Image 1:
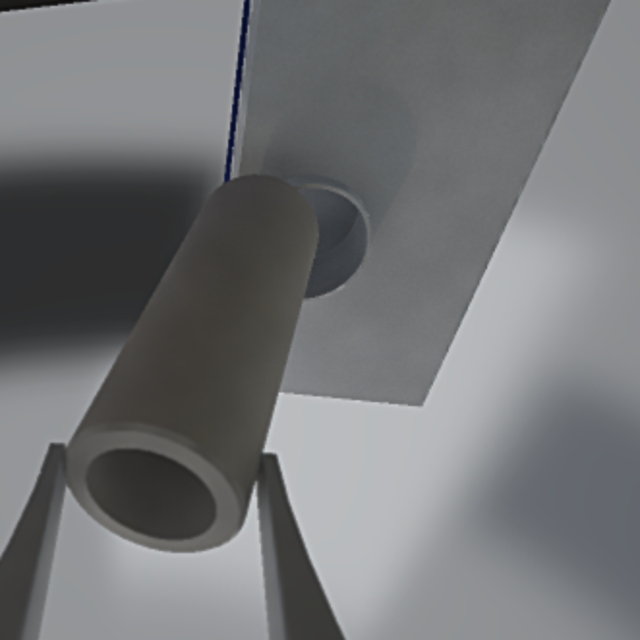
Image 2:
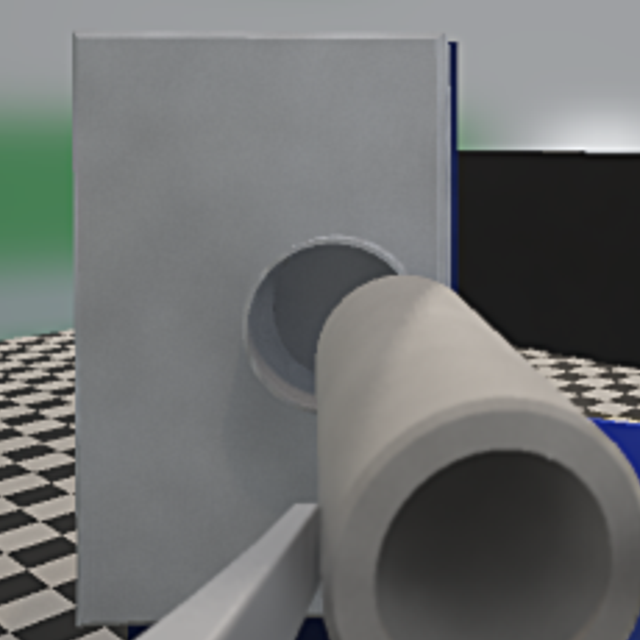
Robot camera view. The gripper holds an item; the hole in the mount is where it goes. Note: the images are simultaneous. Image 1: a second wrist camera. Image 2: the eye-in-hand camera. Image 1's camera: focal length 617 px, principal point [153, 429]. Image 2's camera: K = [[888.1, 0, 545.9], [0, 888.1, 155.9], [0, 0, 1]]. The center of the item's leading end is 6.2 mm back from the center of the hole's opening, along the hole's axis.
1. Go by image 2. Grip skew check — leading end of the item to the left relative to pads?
yes

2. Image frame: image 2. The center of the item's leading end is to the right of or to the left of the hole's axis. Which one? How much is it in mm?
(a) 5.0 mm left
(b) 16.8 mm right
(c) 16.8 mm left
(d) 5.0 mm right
b

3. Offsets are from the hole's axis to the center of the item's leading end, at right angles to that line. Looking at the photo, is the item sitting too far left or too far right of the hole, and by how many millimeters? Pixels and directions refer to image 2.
Too far right, 16.8 mm

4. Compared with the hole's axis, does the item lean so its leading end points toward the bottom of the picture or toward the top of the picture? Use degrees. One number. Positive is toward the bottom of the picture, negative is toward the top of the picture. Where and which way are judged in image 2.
+1

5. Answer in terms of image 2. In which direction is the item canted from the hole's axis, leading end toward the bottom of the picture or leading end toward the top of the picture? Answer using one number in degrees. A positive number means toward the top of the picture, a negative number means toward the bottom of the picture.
-1

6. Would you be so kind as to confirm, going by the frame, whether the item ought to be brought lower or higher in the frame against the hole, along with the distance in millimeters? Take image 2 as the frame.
Higher, 6.1 mm

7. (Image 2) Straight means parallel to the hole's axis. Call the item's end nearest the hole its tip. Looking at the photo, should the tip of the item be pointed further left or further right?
It should be pointed further right.
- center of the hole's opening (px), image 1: [304, 247]
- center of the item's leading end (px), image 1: [256, 235]
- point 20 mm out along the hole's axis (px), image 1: [308, 279]
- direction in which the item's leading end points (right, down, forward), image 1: [0.30, -0.68, 0.67]
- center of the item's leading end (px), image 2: [400, 357]
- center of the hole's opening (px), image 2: [332, 326]
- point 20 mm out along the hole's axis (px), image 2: [316, 345]
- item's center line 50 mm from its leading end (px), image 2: [428, 417]
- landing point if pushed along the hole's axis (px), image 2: [403, 350]
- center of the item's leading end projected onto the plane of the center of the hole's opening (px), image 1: [256, 225]
